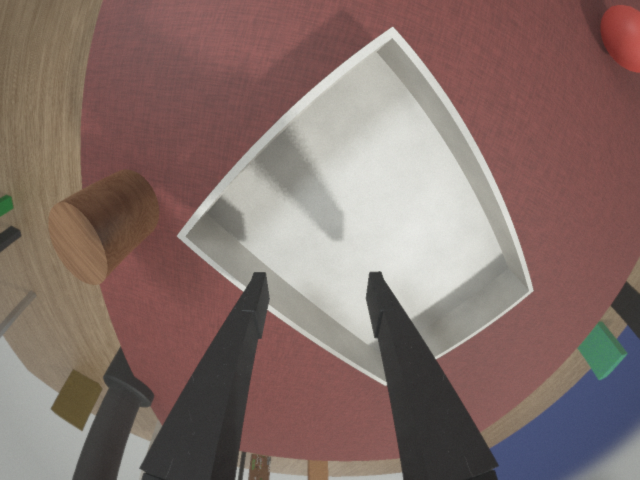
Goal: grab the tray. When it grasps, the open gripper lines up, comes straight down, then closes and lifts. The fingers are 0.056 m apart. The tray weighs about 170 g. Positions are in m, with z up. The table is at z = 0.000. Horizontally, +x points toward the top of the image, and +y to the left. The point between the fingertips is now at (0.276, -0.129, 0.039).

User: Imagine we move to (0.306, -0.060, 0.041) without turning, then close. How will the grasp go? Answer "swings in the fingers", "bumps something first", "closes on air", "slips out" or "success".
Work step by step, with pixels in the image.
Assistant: Open fingertips: (149, 242) and (237, 242)
Their height above the table: 0.041 m
Way in: clear.
Between the pads: nothing. They close 0.005 m short of it.
Answer: closes on air
